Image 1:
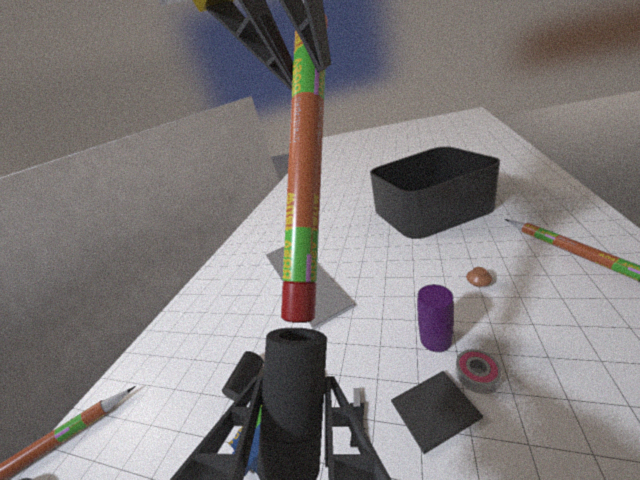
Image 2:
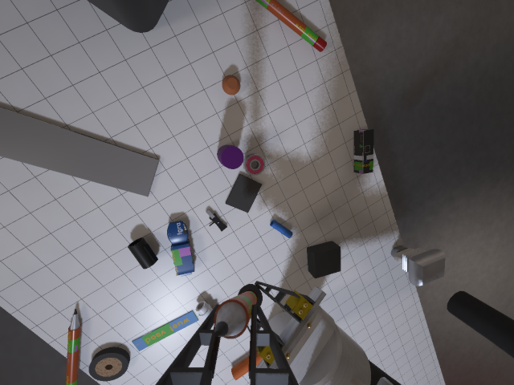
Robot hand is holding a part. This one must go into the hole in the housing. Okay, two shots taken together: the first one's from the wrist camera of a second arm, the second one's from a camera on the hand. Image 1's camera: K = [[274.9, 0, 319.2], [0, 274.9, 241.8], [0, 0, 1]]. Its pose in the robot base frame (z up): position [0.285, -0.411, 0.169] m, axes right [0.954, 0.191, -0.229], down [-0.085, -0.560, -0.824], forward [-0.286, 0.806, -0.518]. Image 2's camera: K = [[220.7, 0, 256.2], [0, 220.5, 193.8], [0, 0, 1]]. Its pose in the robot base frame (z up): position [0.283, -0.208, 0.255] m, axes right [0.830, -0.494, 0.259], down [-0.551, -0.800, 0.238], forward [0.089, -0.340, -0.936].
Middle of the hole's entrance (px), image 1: (297, 335)
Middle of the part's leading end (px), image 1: (297, 320)
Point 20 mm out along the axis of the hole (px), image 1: (300, 282)
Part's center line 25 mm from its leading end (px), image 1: (301, 253)
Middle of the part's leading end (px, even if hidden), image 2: (249, 298)
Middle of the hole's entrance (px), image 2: (249, 298)
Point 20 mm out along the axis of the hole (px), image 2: (249, 299)
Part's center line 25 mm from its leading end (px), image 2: (248, 300)
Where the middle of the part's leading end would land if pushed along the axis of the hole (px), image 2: (249, 298)
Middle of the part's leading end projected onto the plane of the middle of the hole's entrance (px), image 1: (297, 335)

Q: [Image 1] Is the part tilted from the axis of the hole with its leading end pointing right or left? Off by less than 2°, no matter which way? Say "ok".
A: ok

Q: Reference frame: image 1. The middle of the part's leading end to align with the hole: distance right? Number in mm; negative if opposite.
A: 0

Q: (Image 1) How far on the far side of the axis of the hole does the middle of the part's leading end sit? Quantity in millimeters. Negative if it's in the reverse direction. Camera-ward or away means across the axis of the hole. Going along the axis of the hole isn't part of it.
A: 0

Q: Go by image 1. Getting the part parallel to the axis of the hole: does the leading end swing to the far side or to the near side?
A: Far side

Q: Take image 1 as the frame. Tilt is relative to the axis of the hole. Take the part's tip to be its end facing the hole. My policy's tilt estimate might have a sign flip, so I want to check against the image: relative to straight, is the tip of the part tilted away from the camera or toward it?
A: The tip is tilted toward the camera.

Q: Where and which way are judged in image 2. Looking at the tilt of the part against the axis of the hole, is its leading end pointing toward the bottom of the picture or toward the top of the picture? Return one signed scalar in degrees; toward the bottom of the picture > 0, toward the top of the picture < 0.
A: 0.7

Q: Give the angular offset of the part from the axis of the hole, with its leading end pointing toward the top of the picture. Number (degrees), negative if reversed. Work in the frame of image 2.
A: -0.7
